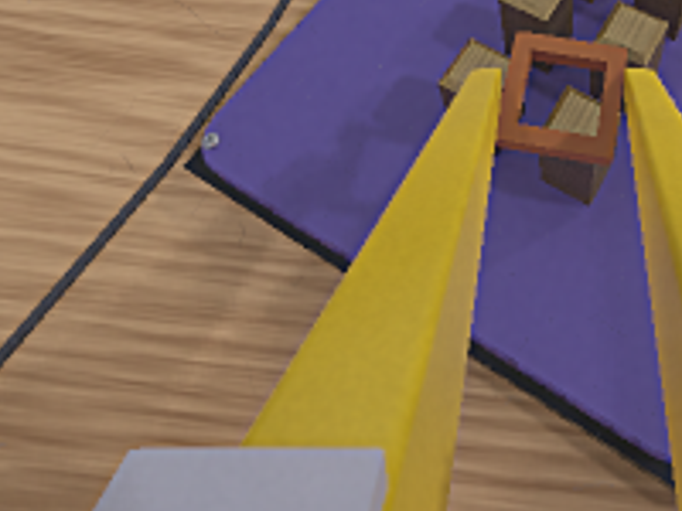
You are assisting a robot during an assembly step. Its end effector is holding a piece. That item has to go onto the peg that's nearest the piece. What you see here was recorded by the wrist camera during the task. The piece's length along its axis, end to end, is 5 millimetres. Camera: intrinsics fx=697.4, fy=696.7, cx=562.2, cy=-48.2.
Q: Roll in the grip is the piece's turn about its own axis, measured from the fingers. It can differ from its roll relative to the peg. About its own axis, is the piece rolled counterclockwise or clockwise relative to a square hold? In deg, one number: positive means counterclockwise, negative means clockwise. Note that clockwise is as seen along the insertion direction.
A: -10
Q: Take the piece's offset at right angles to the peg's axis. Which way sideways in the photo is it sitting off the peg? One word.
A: left
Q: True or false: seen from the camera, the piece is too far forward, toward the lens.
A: True
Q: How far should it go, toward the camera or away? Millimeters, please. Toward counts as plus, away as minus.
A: -8 mm
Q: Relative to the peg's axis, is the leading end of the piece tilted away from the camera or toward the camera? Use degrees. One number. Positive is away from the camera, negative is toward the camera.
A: 3
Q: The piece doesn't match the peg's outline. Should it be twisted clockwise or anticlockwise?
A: clockwise
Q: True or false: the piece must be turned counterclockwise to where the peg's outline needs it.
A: False
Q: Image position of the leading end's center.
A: x=562, y=100
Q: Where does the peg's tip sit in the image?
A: x=580, y=119
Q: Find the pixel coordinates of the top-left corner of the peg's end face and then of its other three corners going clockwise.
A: x=570, y=91, x=610, y=111, x=590, y=149, x=549, y=128
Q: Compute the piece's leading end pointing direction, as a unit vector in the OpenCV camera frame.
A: [0.00, 0.57, 0.82]
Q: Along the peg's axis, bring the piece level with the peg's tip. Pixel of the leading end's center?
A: x=562, y=155
